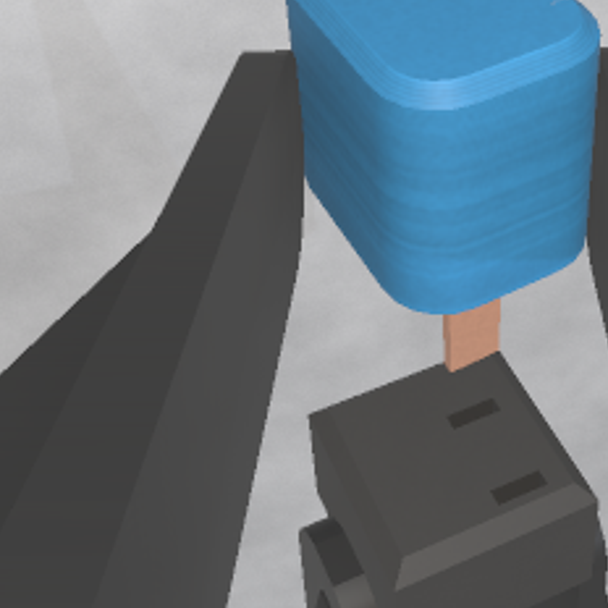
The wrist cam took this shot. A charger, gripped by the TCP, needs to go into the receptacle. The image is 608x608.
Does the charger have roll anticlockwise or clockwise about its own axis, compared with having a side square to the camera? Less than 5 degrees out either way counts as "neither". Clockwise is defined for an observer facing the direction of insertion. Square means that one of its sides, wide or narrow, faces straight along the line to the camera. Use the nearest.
anticlockwise
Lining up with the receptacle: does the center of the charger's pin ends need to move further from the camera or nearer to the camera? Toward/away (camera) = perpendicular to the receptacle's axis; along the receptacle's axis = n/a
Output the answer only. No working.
further
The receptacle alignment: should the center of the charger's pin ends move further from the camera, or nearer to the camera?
further
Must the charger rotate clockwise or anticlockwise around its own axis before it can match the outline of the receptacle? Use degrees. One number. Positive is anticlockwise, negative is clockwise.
-4
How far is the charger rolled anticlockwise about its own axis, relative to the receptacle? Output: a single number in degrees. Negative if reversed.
4
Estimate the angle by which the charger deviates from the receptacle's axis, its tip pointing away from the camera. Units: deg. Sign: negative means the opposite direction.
0
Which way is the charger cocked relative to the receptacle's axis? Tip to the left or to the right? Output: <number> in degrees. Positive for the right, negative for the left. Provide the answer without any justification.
0
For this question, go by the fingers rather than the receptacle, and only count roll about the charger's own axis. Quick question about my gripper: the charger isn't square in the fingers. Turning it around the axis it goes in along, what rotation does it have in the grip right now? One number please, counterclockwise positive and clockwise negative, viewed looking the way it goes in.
29°
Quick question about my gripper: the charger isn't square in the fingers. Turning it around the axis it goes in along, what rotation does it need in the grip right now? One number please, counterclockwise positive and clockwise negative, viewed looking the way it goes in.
-29°
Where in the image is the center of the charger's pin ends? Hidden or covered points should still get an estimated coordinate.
x=443, y=321
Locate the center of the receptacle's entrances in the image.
x=495, y=449
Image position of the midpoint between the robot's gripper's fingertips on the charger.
x=442, y=124
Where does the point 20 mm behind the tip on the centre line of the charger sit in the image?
x=440, y=193
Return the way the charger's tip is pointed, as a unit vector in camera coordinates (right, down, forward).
[0.03, 0.81, 0.59]
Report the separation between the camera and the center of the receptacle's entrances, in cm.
17.9 cm
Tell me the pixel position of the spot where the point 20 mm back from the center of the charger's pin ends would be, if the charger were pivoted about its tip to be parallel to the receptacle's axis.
x=441, y=194
